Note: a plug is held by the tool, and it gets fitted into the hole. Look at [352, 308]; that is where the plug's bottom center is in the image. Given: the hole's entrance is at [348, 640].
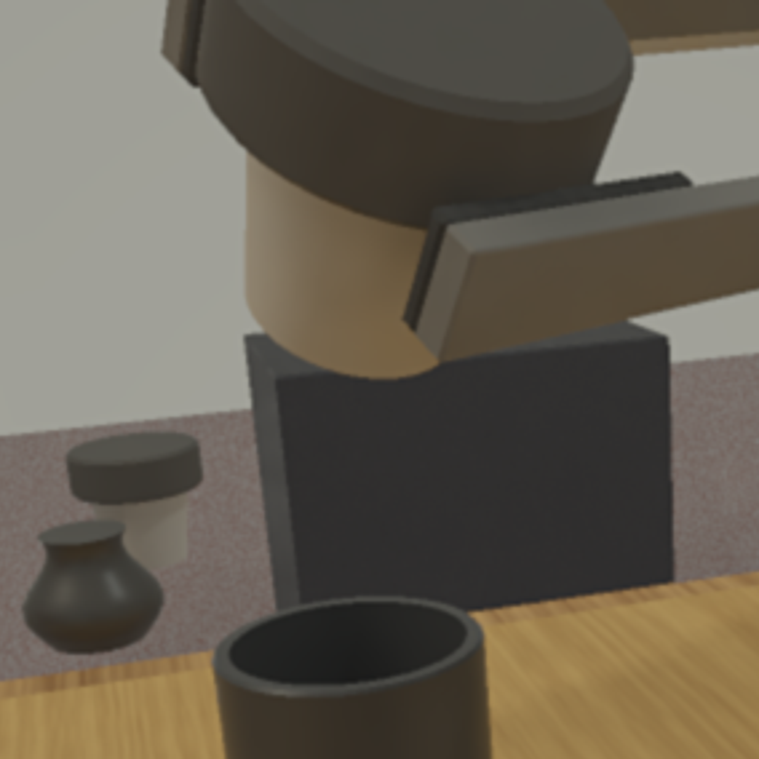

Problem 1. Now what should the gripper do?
Swing the plug's rear end 16.1 degrees left and 29.0 degrees to the far side, pivoting on its bottom. Shift the plug 4 mm left and 5 mm to the far side. Then push it straight in.
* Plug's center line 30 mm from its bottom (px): [427, 16]
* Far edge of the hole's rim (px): [346, 602]
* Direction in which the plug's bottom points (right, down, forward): [-0.28, 0.65, 0.70]
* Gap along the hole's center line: 36 mm
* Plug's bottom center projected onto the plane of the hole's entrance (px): [384, 652]
